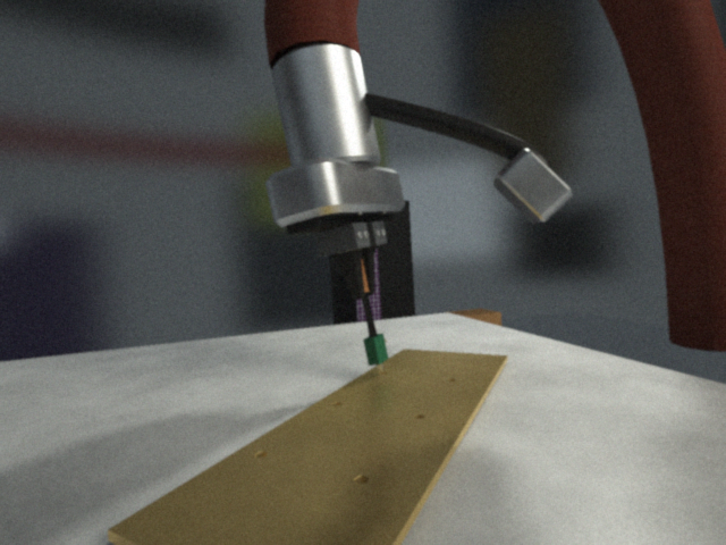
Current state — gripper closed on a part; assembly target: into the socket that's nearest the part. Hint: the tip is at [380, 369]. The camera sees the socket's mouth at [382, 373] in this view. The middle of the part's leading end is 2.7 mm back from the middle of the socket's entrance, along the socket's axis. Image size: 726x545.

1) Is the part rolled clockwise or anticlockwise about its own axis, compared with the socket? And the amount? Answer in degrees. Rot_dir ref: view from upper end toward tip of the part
Can't tell exactly from this view: somewhere between 36 deg clockwise and 43 deg anticlockwise. I'd look again from closer, or from another side.
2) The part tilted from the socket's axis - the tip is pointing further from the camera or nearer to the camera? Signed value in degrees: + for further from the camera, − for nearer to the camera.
+1
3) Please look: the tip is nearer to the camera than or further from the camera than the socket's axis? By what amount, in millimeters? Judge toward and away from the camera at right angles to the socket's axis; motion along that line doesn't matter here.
Can't tell exactly from this view: somewhere between 7 mm nearer and 5 mm further. I'd look again from closer, or from another side.
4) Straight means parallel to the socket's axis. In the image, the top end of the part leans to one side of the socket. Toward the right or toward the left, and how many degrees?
Toward the left, 8°
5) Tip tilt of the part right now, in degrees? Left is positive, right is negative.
-8°
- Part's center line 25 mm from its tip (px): [373, 336]
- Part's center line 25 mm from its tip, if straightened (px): [378, 335]
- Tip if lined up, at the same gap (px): [382, 369]
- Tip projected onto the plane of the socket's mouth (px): [380, 373]
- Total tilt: 8 deg
